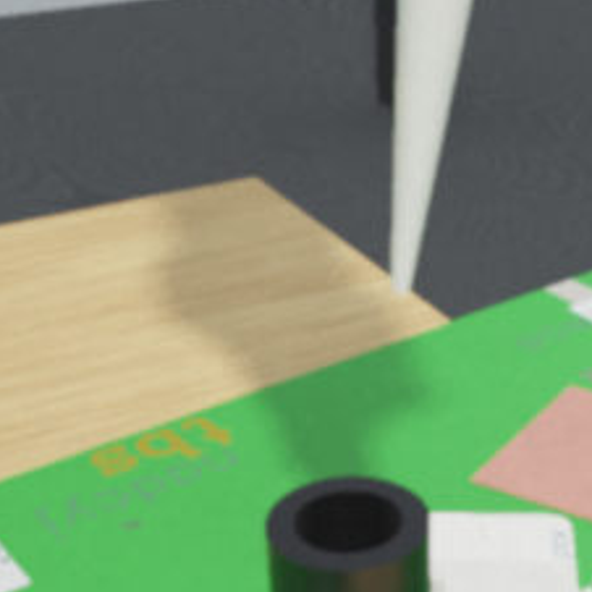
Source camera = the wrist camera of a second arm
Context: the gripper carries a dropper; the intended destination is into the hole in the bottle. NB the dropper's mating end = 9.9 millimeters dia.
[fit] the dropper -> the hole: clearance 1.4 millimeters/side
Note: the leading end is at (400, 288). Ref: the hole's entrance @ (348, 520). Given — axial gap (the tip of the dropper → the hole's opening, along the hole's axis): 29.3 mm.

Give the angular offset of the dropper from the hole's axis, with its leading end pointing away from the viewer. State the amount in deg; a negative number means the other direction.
+5

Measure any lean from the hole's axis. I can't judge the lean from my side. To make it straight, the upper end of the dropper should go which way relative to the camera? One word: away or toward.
away

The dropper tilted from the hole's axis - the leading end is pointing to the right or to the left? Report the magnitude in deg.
Left, 7 deg

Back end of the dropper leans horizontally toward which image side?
Right

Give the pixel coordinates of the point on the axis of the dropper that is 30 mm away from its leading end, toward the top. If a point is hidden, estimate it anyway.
(433, 9)

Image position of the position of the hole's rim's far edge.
(348, 490)

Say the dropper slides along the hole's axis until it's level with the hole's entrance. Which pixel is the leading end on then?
(403, 519)

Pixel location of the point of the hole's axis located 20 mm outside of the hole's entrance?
(342, 367)

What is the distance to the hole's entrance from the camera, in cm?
15.8 cm

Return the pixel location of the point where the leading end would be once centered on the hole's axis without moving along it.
(339, 289)

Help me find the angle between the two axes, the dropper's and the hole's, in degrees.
8 deg
